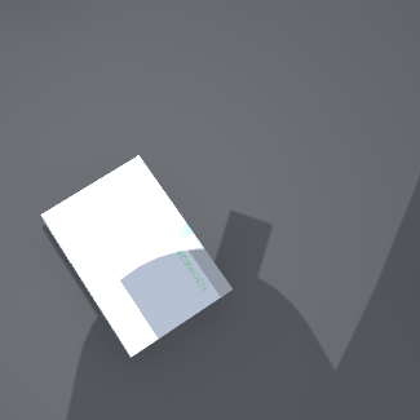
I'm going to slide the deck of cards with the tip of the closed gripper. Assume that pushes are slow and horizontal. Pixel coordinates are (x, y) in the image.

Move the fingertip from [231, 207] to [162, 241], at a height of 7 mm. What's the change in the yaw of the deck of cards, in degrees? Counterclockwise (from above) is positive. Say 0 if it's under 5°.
0

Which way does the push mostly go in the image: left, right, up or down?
left
